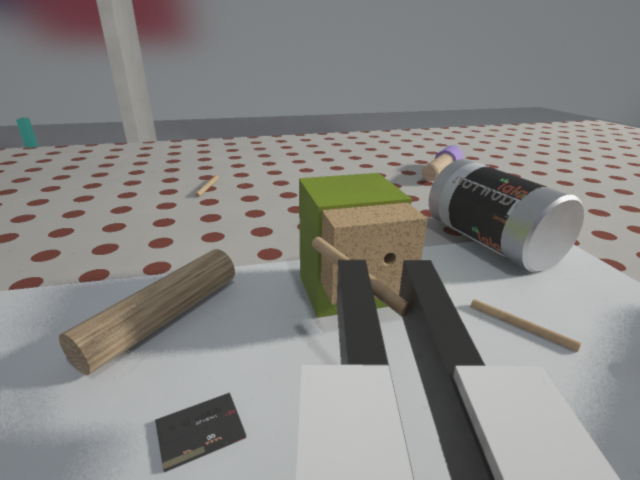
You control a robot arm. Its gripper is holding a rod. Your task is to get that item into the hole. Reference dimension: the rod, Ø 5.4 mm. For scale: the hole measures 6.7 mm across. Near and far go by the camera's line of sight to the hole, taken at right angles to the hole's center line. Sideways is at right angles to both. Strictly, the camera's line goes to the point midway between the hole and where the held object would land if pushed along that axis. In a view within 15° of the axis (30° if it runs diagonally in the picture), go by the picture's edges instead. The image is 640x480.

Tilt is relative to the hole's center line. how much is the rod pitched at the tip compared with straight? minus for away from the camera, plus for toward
+10.2°

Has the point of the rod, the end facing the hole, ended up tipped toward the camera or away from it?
Toward the camera

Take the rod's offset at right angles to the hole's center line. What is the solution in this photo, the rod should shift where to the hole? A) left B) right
B

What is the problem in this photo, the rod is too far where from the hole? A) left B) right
A

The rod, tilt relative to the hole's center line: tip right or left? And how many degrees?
14.1 degrees left

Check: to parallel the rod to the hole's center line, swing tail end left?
yes

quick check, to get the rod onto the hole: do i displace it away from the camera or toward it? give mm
away from the camera, 35 mm

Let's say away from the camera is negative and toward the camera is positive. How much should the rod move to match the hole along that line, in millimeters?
-35 mm
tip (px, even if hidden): [316, 242]
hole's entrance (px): [389, 259]
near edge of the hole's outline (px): [387, 254]
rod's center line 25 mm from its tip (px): [349, 267]
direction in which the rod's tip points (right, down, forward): [-0.53, -0.41, 0.74]
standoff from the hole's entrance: 3 mm
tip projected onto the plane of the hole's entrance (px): [314, 238]
